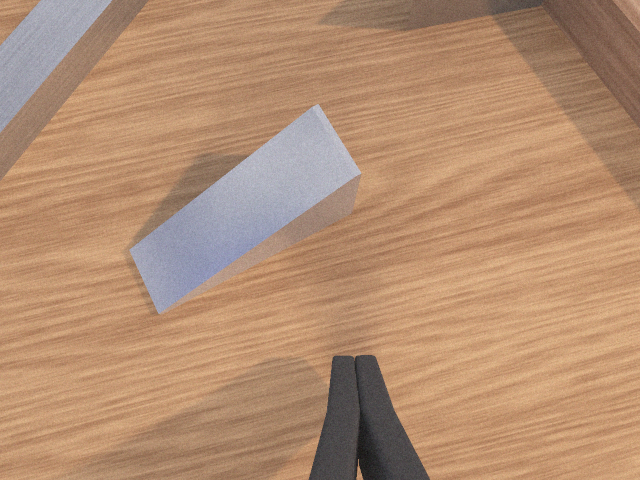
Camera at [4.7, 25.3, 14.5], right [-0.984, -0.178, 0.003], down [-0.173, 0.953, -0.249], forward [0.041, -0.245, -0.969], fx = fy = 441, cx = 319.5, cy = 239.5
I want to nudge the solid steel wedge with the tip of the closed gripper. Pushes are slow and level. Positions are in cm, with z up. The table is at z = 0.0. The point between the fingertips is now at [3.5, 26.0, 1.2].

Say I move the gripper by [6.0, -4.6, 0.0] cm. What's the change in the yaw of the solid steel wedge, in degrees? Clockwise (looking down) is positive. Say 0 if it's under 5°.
50
